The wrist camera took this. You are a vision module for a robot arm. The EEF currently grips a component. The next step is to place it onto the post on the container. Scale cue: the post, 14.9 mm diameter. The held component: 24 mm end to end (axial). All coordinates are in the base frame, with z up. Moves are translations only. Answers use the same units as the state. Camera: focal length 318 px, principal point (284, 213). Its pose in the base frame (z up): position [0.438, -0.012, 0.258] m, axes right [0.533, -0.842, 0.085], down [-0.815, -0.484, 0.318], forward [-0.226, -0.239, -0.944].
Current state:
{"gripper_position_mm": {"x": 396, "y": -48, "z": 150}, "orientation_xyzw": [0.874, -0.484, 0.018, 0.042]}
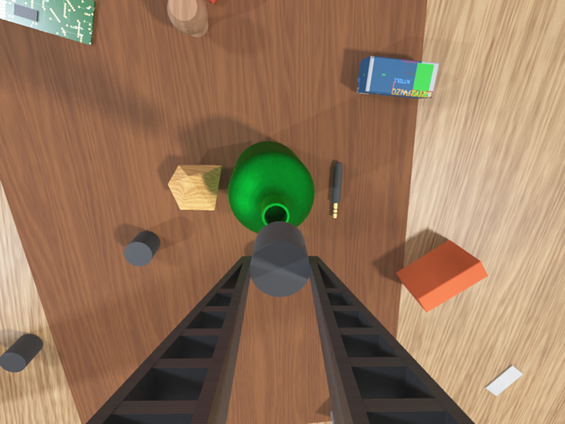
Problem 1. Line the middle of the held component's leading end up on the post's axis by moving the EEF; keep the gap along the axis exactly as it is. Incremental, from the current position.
{"x": 1, "y": 0, "z": 0}
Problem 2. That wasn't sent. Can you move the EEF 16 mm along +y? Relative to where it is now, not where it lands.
{"x": 0, "y": 16, "z": 0}
